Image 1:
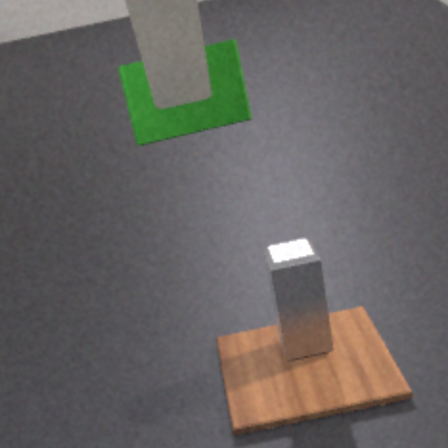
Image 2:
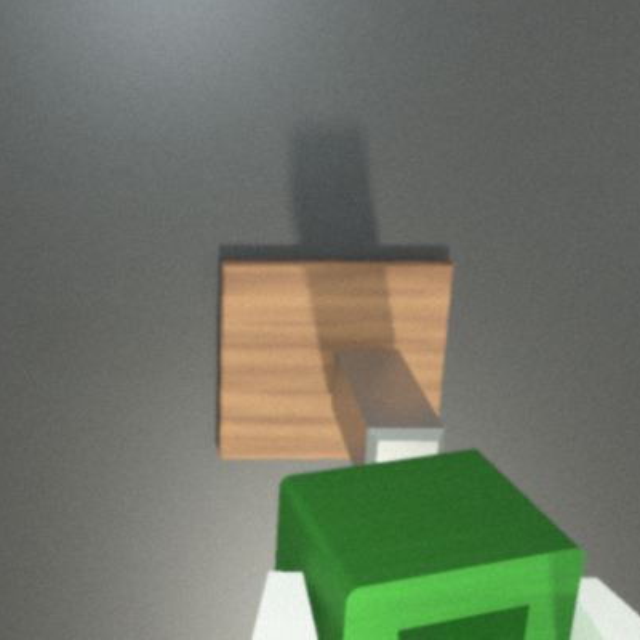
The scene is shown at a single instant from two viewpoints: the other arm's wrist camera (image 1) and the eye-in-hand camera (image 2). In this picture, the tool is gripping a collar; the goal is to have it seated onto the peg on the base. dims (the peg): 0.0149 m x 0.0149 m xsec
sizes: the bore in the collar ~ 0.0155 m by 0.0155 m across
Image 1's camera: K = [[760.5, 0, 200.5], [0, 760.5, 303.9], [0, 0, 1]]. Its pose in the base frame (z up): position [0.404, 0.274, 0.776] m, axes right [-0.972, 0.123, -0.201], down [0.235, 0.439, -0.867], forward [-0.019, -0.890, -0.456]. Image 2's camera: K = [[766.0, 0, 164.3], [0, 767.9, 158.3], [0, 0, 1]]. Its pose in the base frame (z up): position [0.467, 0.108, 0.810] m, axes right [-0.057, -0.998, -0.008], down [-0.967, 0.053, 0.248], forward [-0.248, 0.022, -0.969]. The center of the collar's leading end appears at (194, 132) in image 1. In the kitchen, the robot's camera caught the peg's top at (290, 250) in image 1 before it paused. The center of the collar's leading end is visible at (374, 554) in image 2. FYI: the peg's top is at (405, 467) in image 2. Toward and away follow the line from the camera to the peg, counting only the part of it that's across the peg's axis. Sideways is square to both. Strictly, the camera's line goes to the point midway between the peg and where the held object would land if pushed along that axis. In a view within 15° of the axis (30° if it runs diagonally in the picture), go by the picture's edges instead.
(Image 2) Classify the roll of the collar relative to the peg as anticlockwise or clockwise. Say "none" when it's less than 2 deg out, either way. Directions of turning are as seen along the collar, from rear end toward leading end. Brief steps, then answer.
Across its leading end, its midline runs from (273, 571) to (469, 538)
Matched to the peg, that would run from (273, 573) to (469, 536)
So it's rolled about 1° clockwise
Final answer: none
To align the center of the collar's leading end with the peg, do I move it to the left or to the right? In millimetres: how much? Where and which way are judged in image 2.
Right, 9.6 mm
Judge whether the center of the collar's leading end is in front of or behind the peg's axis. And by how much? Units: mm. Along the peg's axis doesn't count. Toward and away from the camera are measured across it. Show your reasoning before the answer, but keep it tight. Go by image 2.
Image 2: leading end at (374, 554), peg at (405, 467)
Image 1: leading end at (194, 132), peg at (290, 250)
Let g be the gap along the axis, d the offset away from image 2's camera, and s the offset to the right in image 2
s ≈ -9.6 mm
In image 2 it looks 8.0 mm out along the axis: 0.63 g + 0.78 d + 0.04 s = 8.0
In image 1 it looks 33.0 mm out along the axis: 0.91 g + 0.2 d + 0.36 s = 33.0
Solving: g = 45.8 mm, d = -26.3 mm
Final answer: In front, 26.3 mm
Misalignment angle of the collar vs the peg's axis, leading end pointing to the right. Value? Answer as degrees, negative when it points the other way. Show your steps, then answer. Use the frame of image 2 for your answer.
Leading end at (374, 554)
10 mm back along its center line: (416, 616)
If it were straight, that would be at (396, 618)
The difference has a component of 19.2 px to the right
At about 8.63 px/mm, that's 19.2 / 8.63 = 2.2 mm
Its rear end leans asin(2.2 / 10) = 13° that way, so its leading end points to the left
Final answer: -13
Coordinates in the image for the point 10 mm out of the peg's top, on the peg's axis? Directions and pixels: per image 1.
(285, 219)
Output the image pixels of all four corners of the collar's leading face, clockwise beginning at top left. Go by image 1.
(136, 146), (144, 142), (245, 119), (252, 119)
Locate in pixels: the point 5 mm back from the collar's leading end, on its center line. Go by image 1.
(190, 111)
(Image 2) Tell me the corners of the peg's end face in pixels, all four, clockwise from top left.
(378, 441), (438, 441), (433, 493), (374, 492)
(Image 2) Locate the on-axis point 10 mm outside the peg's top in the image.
(422, 502)
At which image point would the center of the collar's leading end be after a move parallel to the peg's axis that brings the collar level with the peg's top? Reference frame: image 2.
(311, 370)
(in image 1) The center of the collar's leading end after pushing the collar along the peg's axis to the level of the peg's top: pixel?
(228, 293)
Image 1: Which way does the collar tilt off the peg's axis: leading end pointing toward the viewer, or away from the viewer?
Toward
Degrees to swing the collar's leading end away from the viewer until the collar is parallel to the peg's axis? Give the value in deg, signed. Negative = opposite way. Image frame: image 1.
14
